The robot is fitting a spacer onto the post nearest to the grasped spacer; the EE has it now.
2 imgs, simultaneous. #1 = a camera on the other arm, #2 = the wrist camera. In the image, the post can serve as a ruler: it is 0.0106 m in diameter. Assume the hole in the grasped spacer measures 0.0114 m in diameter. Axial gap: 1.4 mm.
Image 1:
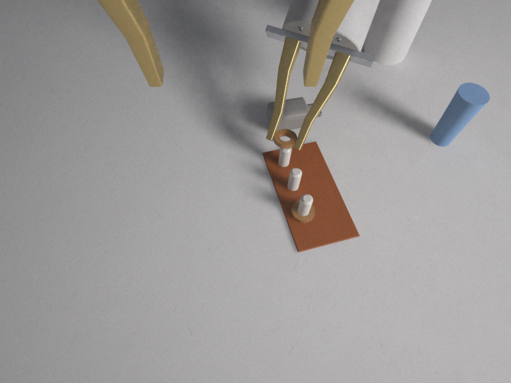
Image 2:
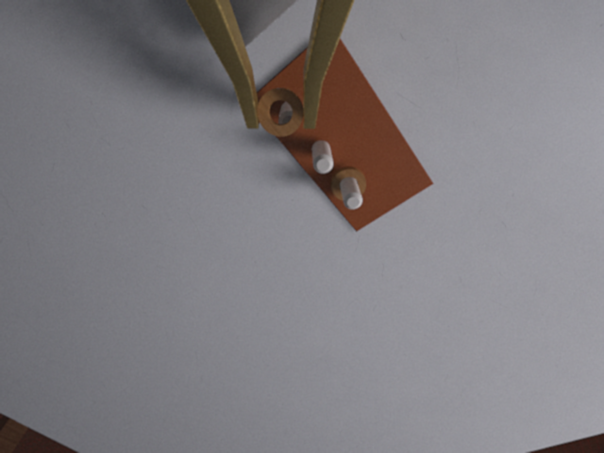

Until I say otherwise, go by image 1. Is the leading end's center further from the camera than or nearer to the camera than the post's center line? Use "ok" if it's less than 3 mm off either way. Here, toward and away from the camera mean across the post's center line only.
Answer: Further
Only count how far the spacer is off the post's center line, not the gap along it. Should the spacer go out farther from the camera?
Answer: No
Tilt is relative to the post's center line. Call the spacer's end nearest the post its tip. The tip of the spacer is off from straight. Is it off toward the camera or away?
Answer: toward
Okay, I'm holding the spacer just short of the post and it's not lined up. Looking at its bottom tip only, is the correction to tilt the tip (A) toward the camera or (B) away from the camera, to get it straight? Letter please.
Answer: B
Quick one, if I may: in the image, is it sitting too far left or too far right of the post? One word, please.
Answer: left
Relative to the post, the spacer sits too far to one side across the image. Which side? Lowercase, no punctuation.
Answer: left
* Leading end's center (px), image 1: (285, 140)
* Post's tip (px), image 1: (286, 147)
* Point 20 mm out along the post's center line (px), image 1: (288, 133)
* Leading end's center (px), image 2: (281, 111)
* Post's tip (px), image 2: (289, 122)
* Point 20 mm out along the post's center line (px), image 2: (287, 135)
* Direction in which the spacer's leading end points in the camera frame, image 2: [0.04, -0.43, 0.90]
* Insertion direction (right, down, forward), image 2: [0.00, -0.53, 0.85]
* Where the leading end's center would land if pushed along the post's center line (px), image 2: (281, 111)
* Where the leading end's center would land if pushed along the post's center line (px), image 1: (284, 141)
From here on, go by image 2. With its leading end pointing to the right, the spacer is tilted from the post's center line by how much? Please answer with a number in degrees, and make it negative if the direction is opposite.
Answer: 2
